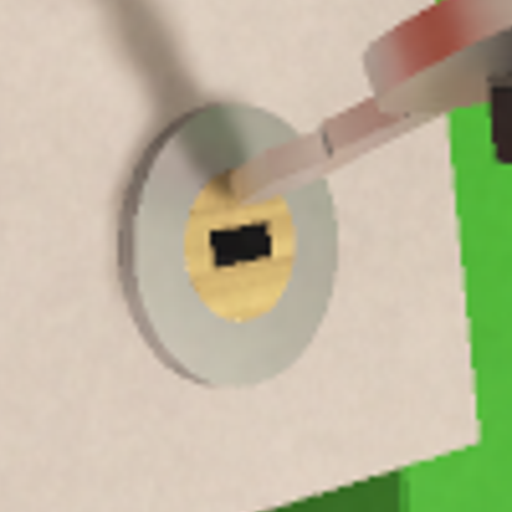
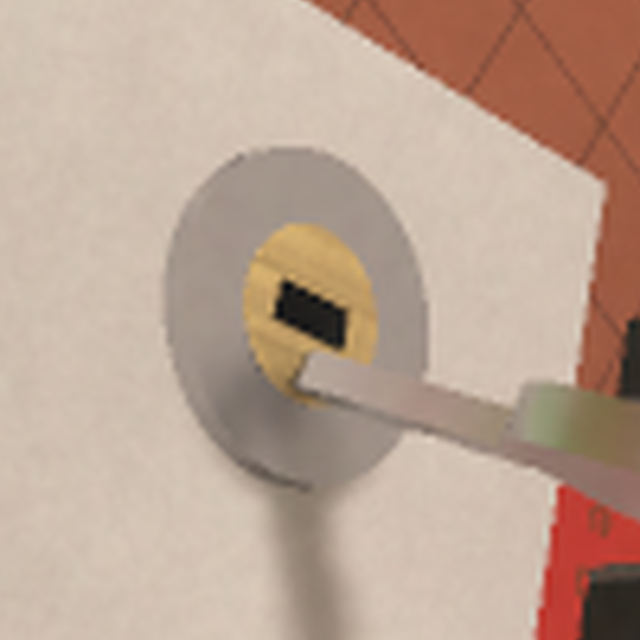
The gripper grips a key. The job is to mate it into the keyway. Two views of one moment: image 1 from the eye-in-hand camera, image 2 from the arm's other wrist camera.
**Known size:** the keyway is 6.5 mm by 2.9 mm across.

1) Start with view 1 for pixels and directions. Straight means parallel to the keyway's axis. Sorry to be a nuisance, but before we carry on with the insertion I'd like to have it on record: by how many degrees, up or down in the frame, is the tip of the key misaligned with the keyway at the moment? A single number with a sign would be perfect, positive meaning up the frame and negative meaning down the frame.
-17°
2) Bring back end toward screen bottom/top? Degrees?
Toward screen bottom, 17°
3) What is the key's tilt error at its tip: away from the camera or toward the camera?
The tip is off by 6° away from the camera.
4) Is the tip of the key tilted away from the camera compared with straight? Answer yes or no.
yes
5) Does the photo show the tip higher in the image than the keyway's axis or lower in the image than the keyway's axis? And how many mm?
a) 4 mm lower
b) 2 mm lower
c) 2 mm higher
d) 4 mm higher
d
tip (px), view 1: (241, 191)
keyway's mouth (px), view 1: (240, 244)
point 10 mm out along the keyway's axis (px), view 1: (331, 245)
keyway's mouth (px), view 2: (311, 315)
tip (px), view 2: (306, 374)
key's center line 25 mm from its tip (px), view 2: (584, 459)
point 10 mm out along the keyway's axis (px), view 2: (422, 294)
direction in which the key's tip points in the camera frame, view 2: [-0.65, -0.22, 0.73]
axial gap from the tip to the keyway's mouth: 1 mm
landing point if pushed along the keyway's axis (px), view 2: (299, 375)
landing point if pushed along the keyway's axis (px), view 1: (236, 191)
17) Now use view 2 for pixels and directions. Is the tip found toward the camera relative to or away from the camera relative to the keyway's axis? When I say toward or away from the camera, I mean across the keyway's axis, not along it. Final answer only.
toward
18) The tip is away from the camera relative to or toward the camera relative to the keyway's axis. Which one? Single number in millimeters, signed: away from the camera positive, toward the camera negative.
-2
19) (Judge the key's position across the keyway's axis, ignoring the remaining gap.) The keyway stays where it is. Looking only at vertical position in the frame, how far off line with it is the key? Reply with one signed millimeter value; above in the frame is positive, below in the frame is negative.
-4 mm
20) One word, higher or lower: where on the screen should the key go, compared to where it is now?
higher
